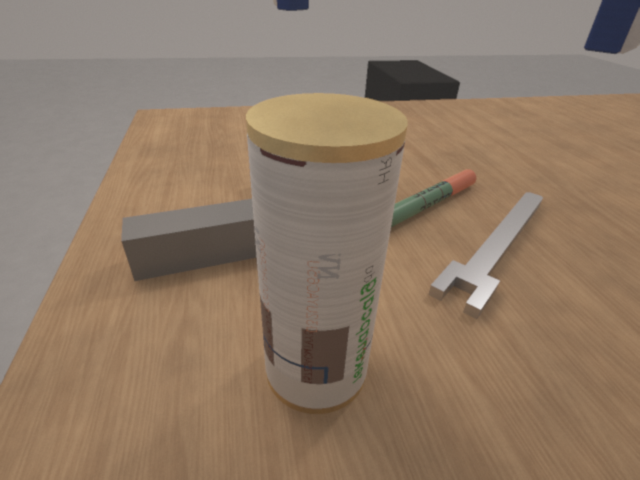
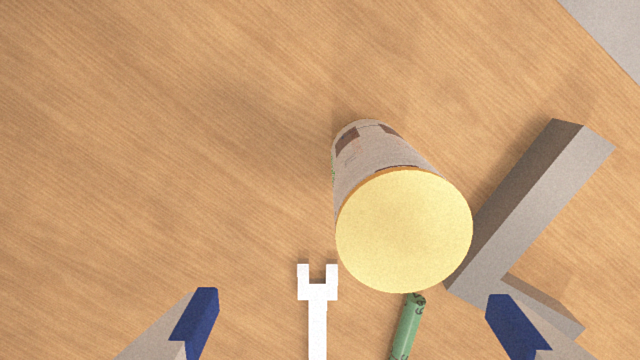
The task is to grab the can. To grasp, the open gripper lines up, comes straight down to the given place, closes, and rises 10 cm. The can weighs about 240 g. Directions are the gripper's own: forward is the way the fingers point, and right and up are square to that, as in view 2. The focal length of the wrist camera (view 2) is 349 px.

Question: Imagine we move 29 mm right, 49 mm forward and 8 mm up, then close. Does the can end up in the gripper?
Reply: Yes
